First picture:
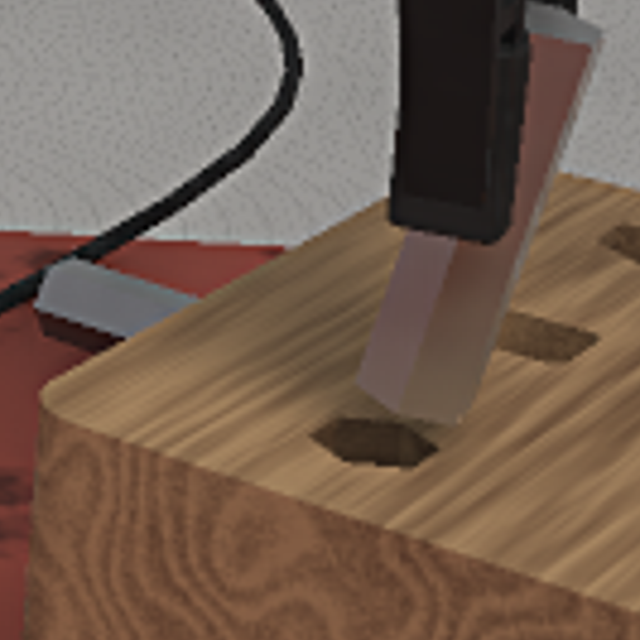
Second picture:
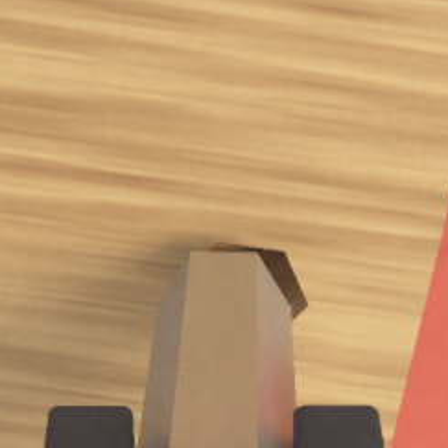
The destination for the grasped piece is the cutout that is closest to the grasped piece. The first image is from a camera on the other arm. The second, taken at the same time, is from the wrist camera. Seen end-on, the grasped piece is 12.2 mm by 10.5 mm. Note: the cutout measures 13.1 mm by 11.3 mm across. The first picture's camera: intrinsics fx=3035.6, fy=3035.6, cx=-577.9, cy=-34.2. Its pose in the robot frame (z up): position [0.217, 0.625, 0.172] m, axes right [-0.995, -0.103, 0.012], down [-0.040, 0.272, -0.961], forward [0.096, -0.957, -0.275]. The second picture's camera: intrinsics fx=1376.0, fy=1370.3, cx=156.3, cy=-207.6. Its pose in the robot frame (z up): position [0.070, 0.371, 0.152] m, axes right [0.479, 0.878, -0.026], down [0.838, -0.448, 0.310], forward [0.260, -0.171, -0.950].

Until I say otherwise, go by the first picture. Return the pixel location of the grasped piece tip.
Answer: (412, 395)
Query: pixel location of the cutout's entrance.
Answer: (373, 442)
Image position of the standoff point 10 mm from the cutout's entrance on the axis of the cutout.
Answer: (383, 351)
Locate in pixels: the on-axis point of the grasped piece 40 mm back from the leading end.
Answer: (540, 34)
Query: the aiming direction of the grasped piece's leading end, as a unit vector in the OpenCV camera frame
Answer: [-0.20, 0.92, 0.34]
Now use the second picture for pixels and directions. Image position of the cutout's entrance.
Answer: (240, 295)
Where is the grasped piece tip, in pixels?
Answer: (224, 307)
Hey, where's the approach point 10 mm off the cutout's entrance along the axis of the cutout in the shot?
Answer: (244, 370)
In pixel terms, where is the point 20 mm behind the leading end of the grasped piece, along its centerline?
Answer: (218, 434)
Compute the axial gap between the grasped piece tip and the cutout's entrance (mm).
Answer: 5.3 mm
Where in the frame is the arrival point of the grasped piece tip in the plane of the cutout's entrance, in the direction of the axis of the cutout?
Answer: (223, 270)
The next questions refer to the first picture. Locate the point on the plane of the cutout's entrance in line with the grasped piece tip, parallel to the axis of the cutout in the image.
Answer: (407, 443)
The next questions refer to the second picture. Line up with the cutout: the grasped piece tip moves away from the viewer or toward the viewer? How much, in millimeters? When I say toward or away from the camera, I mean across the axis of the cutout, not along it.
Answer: Away, 3.0 mm
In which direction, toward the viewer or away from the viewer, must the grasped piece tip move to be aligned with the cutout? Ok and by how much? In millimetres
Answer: Away, 3.0 mm
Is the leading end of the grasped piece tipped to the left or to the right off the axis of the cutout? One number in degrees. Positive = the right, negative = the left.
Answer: 2
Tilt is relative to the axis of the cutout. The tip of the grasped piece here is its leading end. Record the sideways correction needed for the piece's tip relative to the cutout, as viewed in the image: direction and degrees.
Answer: Left, 2°
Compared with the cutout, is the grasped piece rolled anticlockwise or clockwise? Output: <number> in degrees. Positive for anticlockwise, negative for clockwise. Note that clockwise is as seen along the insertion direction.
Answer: 10
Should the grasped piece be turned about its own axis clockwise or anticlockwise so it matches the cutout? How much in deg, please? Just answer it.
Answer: Clockwise, 10°
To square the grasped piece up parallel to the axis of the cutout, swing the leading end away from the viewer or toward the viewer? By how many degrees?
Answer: Toward, 11°
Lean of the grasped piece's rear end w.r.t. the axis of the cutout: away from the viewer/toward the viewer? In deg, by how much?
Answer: Toward, 11°
